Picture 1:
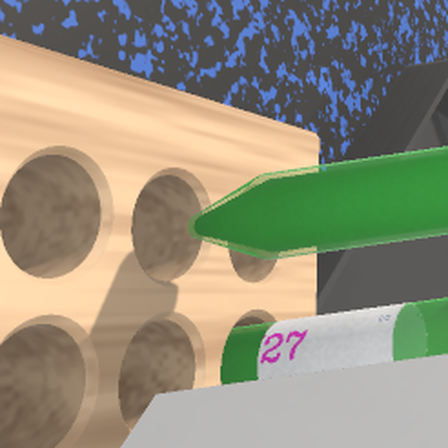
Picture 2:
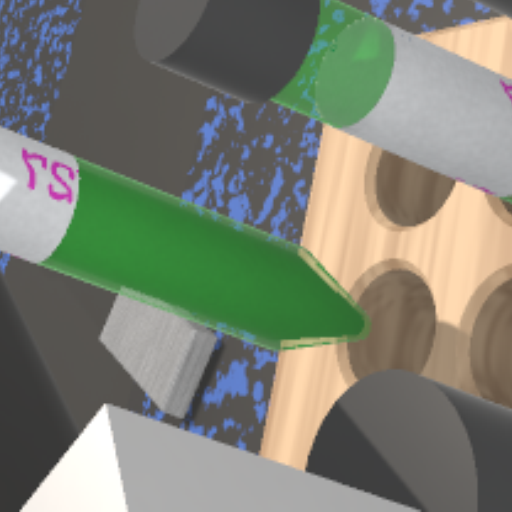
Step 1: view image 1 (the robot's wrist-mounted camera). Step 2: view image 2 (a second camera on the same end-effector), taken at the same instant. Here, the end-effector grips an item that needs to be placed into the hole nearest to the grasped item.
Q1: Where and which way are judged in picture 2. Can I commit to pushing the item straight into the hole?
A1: Yes. It's lined up and straight, so push it straight in.
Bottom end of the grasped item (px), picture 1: (194, 226)
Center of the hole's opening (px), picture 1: (175, 226)
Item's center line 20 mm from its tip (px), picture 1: (331, 206)
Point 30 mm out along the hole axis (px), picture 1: (378, 196)
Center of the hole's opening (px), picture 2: (383, 329)
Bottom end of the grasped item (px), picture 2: (362, 326)
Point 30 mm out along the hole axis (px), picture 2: (168, 246)
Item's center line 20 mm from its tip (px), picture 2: (218, 271)
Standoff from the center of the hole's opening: 3 mm
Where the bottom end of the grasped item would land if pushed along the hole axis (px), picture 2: (386, 335)
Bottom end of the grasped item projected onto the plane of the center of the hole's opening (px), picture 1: (171, 230)
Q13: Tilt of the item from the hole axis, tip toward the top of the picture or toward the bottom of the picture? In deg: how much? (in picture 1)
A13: 0°
